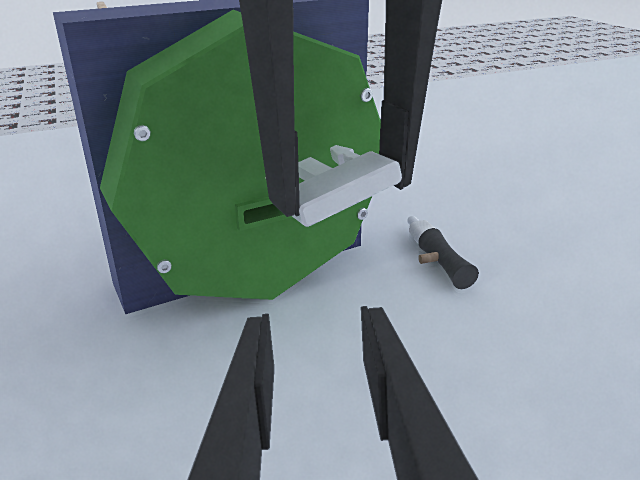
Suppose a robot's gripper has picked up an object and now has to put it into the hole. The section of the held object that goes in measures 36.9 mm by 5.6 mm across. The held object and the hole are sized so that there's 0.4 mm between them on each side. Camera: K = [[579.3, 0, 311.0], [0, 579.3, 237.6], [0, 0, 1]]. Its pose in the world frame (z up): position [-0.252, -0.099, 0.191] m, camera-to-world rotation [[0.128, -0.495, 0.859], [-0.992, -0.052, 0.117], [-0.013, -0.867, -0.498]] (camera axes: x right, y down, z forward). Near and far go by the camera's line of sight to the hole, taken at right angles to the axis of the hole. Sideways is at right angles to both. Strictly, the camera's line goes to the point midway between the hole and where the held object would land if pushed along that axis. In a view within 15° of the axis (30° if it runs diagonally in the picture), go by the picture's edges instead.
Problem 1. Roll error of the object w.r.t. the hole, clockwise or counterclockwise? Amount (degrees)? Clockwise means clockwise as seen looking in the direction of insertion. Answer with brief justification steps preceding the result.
Across its leading end, its midline runs from [267, 182] to [338, 150]
Matched to the hole, that would run from [265, 174] to [339, 159]
So it's rolled about 12° counterclockwise
Answer: 12 degrees counterclockwise
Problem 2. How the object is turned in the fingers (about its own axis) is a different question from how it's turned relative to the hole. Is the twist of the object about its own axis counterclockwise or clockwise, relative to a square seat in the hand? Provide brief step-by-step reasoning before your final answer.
Across its leading end, its midline runs from [267, 182] to [338, 150]
Square in the fingers, that would run from [265, 174] to [339, 158]
So it's rolled about 12° counterclockwise
Answer: counterclockwise
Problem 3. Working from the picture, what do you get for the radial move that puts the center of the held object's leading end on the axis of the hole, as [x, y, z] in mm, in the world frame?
[-3.9, 5.6, -18.5]
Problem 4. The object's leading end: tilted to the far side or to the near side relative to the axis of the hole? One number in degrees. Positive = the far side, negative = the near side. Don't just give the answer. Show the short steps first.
If it were straight, the object would be seen about 35° from end-on
It's seen about 29° from end-on
Its back end leans 35 - 29 = 6° to the near side, so its leading end points to the far side
Answer: 6
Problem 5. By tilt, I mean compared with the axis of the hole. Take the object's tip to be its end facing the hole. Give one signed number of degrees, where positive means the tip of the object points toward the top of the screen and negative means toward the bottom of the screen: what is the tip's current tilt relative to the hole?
-3
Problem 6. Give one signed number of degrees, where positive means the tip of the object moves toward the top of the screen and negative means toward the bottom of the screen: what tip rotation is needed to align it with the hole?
3
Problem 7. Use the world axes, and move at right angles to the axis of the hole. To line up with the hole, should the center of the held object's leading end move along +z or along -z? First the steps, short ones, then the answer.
Move toward the bottom of the picture ≈ 17.6 mm, along [-0.42, 0.60, -0.68]
Move to the far side ≈ 8.8 mm, along [0.39, -0.56, -0.73]
z: 17.6 × -0.68 + 8.8 × -0.73 = -18.4 mm
Answer: -z
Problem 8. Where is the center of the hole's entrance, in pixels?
[285, 207]
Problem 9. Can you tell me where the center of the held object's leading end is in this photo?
[303, 166]
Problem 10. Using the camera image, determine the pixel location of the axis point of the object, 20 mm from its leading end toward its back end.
[326, 179]
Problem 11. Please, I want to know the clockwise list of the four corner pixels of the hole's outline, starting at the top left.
[243, 210], [325, 191], [325, 204], [244, 224]
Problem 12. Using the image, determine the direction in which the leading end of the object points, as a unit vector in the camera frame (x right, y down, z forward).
[-0.44, -0.34, 0.83]
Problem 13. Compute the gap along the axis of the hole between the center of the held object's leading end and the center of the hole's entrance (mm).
4.0
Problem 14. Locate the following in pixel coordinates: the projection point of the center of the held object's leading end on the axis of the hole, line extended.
[289, 211]
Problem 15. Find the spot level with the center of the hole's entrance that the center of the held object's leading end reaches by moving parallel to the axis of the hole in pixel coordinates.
[299, 163]
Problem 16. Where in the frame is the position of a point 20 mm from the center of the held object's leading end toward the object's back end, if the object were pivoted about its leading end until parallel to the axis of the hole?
[328, 184]
